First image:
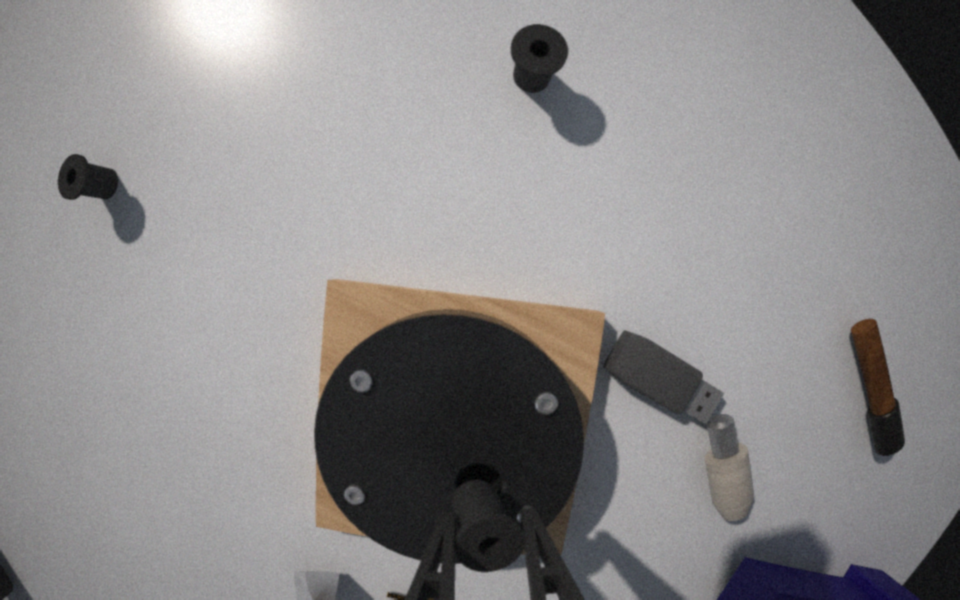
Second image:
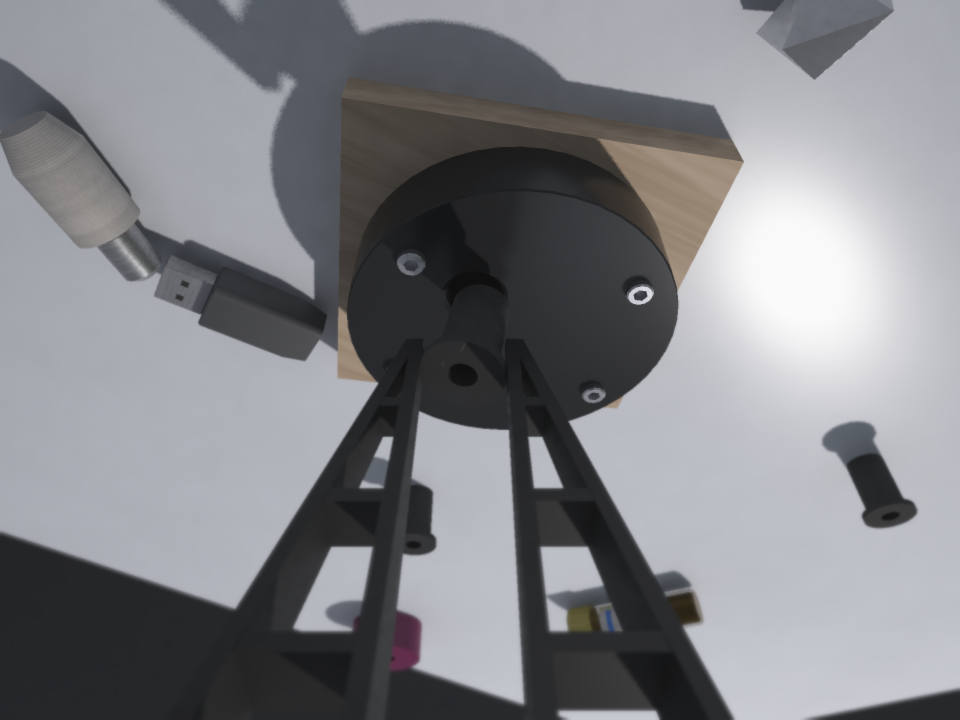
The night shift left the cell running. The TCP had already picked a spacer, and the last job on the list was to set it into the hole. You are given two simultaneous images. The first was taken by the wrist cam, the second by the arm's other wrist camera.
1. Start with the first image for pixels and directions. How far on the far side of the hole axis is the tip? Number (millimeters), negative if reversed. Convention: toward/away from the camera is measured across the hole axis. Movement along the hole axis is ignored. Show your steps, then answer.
The first image: tip at [474, 499], hole at [479, 486]
The second image: tip at [481, 308], hole at [474, 296]
Let g be the gap along the axis, d the offset away from the first image's camera, and s the offset to the right in the first image
s ≈ -1.4 mm
In the first image it looks 3.5 mm out along the axis: 0.44 g + 0.9 d + 0.01 s = 3.5
In the second image it looks 2.4 mm out along the axis: 0.66 g - 0.75 d - 0.03 s = 2.4
Solving: g = 5.1 mm, d = 1.4 mm
Answer: 1.4
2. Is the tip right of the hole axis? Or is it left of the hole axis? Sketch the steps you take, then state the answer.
Tip at [474, 499], hole at [479, 486]
Gap along the axis ≈ 5.2 mm
Pushed straight in, it lands at [474, 490]
Its miss has a component of 5.2 px left
Scale that way ≈ 3.62 px/mm
Offset = 5.2 / 3.62 = 1.4 mm
Answer: left
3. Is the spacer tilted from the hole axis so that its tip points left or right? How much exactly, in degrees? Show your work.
Tip at [474, 499]
20 mm back along its center line: [489, 543]
If it were straight, that would be at [474, 537]
The difference has a component of 15.3 px right
At about 4.34 px/mm, that's 15.3 / 4.34 = 3.5 mm
Its back end leans asin(3.5 / 20) = 10° that way, so its tip points left
Answer: 10 deg left
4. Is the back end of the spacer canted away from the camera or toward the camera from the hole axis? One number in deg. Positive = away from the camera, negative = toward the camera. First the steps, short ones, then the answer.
Tip at [474, 499]
20 mm back along its center line: [489, 543]
If it were straight, that would be at [474, 537]
The difference has a component of 6.8 px away from the camera
At about 3.52 px/mm, that's 6.8 / 3.52 = 1.9 mm
Its back end leans asin(1.9 / 20) = 5° that way, so its tip points toward the camera
Answer: 5
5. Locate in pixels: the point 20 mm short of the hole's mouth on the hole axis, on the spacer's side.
[480, 521]
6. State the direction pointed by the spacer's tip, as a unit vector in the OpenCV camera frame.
[-0.19, -0.16, 0.97]
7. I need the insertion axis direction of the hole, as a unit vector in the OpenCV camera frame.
[-0.01, -0.07, 1.00]
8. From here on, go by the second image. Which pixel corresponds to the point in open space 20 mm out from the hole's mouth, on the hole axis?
[474, 364]
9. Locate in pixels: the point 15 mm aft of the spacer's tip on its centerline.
[468, 354]
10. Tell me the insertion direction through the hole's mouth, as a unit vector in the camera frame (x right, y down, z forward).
[0.00, -0.73, 0.69]
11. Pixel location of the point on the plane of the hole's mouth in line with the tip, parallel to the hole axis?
[481, 292]
